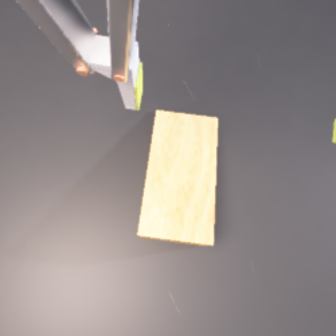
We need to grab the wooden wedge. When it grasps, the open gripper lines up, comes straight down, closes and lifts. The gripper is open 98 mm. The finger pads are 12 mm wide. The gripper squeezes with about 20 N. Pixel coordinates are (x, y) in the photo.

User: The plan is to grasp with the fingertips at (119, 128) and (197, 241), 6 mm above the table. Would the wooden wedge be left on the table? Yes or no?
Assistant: Yes
